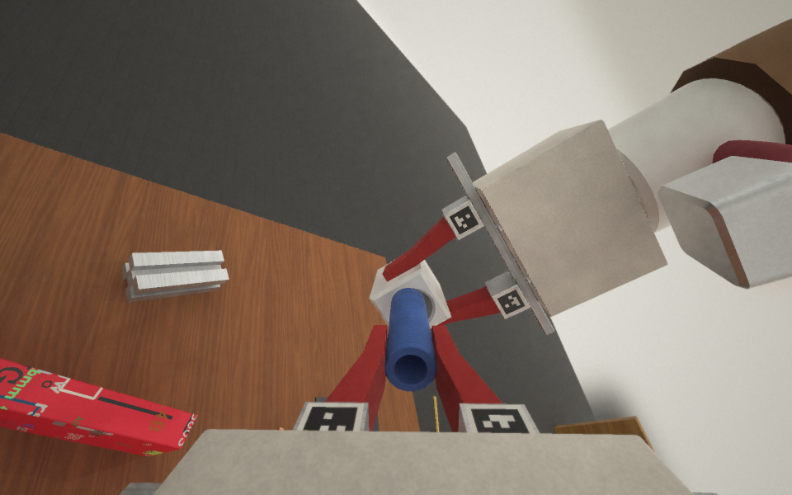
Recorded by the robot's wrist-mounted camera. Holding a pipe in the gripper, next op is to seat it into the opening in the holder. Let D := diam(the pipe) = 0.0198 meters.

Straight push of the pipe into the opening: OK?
Not yet. Shift the pipe 3 mm to the right and 4 mm away from the viewer. Then push it straight in.
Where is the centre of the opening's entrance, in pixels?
[413, 309]
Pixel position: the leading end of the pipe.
[408, 304]
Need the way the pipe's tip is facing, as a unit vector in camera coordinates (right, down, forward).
[0.02, -0.21, 0.98]
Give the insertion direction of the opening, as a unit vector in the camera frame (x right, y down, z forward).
[0.02, -0.21, 0.98]
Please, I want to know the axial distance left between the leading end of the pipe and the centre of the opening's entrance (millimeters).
1 mm
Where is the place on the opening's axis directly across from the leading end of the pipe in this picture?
[413, 309]
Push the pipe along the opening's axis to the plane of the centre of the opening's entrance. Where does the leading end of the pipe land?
[408, 303]
